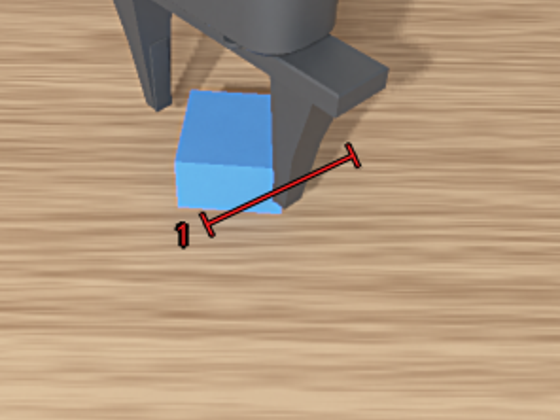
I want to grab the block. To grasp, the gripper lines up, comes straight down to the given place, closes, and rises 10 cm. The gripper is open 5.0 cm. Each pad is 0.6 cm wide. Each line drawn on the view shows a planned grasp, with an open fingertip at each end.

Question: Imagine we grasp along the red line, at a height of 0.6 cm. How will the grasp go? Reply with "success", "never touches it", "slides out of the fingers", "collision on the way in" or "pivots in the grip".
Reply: slides out of the fingers
